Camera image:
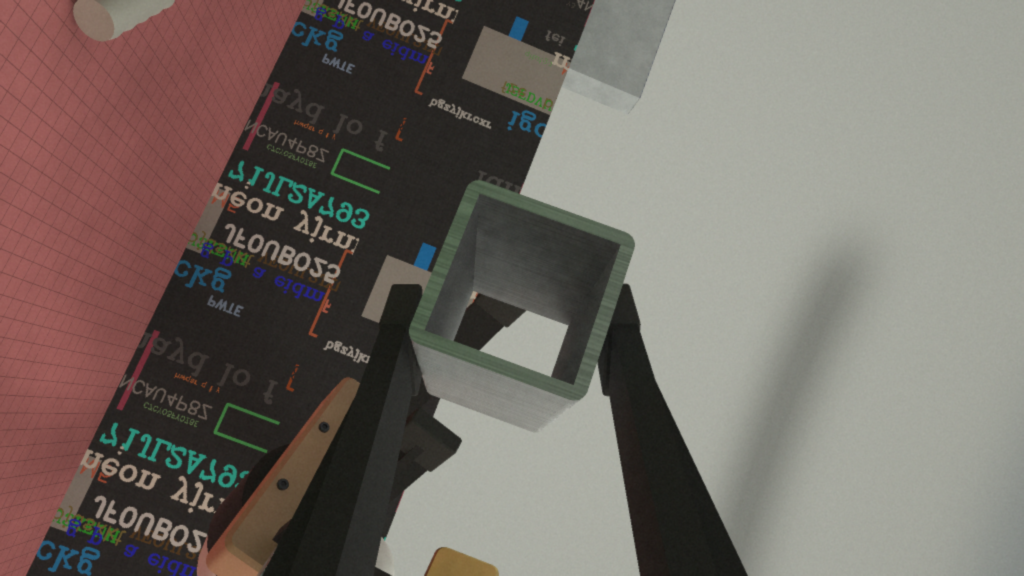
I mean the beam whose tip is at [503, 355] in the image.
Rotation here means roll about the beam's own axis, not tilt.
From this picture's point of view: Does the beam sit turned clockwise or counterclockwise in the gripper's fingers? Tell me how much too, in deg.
clockwise, 20°

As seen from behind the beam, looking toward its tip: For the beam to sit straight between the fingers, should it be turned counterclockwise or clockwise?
counterclockwise

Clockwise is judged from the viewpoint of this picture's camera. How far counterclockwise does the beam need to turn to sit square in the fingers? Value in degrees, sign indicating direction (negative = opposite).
20

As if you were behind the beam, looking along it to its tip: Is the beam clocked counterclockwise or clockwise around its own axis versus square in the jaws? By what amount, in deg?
clockwise, 20°
